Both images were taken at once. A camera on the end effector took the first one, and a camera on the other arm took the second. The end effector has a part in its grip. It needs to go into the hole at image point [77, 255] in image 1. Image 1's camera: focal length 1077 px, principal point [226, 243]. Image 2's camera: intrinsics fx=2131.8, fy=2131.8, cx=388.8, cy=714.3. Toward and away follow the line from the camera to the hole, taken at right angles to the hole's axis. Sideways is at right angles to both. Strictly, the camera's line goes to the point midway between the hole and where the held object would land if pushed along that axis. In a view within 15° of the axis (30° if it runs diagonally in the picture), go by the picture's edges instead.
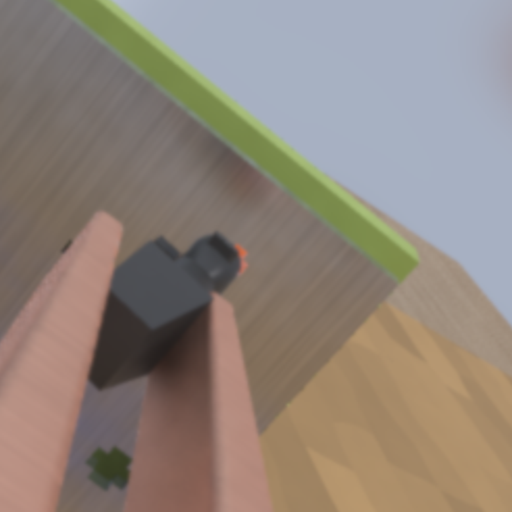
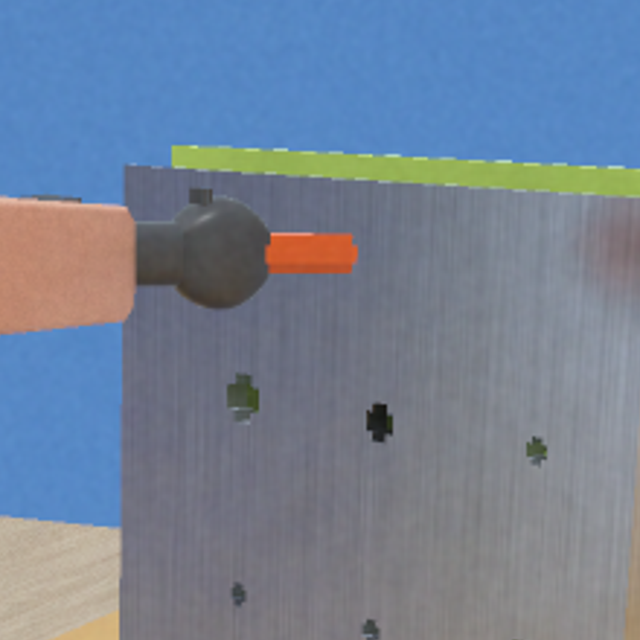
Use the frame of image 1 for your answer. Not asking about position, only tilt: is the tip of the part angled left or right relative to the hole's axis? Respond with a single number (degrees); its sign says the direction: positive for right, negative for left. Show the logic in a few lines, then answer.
Tip at [233, 259]
30 mm back along its center line: [160, 301]
If it were straight, that would be at [209, 339]
The difference has a component of 61.0 px left
At about 9.07 px/mm, that's 61.0 / 9.07 = 6.7 mm
Its tail end leans asin(6.7 / 30) = 13° that way, so its tip points right
Answer: +13
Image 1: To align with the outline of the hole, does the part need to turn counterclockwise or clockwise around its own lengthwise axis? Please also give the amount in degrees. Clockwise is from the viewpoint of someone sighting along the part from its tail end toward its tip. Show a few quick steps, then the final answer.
Across its tip, its midline runs from [222, 249] to [244, 269]
Matched to the hole, that would run from [222, 249] to [244, 269]
So it's rolled about 0°
Answer: 0°
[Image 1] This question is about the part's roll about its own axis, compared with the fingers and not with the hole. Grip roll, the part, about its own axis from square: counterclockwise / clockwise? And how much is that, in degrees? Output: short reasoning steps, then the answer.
Across its tip, its midline runs from [222, 249] to [244, 269]
Square in the fingers, that would run from [222, 249] to [244, 269]
So it's rolled about 0°
Answer: 0°
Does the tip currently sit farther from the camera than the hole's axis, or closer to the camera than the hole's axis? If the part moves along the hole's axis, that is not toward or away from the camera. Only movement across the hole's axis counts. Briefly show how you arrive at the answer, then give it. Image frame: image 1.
Image 1: tip at [233, 259], hole at [77, 255]
Image 2: tip at [348, 253], hole at [379, 423]
Let g be the gap along the axis, d the offset away from image 1's camera, and s the offset to the right in image 1
s ≈ 20.3 mm
In image 1 it looks -12.4 mm out along the axis: 0.37 g + 0.92 d - 0.15 s = -12.4
In image 2 it looks 1.9 mm out along the axis: 0.73 g - 0.68 s = 1.9
Solving: g = 21.5 mm, d = -18.8 mm
Answer: closer
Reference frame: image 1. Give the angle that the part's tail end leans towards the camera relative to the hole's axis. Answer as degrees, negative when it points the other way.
+2
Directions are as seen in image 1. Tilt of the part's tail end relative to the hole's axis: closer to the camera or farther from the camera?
closer
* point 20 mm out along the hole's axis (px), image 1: [45, 296]
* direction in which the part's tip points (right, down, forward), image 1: [0.27, -0.14, 0.95]
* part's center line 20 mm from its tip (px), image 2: [182, 253]
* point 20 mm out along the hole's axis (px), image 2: [256, 433]
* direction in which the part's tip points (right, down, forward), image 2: [0.86, -0.11, 0.49]
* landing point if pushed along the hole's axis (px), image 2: [485, 252]
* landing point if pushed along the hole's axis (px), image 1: [245, 219]
